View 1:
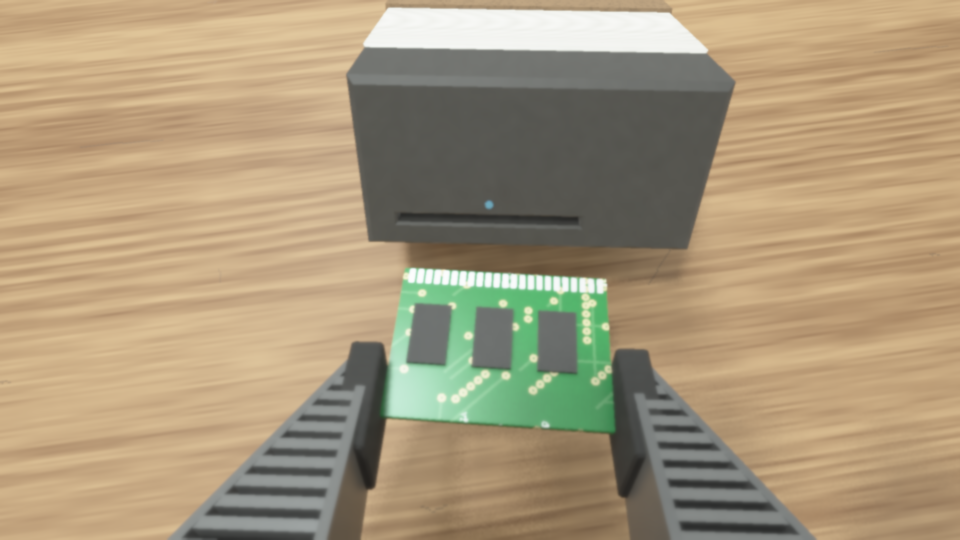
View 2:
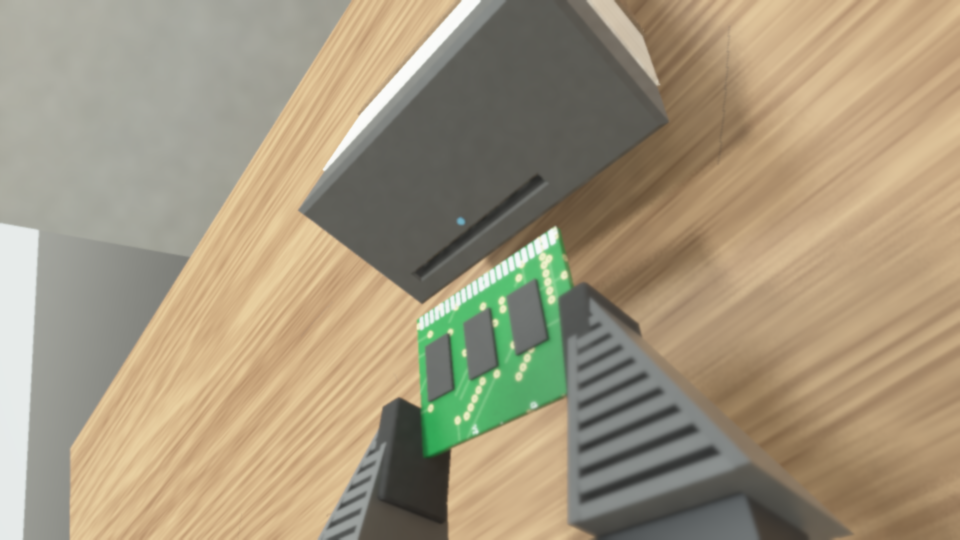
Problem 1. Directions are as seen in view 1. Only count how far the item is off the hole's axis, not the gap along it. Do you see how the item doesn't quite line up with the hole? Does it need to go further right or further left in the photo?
It needs to go further left.
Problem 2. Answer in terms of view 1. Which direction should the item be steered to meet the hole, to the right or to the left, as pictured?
It should be steered to the left.
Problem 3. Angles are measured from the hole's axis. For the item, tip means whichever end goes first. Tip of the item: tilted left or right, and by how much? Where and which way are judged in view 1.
Right by 3°
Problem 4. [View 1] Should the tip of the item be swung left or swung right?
It should be swung left.
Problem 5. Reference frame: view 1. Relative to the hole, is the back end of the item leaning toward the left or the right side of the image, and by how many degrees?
Toward the left side, 3 degrees
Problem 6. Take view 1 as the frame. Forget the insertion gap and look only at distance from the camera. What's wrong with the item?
Too far from the camera.
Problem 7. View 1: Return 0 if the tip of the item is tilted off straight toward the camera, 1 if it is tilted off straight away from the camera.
0
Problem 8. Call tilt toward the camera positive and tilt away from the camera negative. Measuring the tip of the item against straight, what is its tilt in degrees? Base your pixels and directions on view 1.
+20°
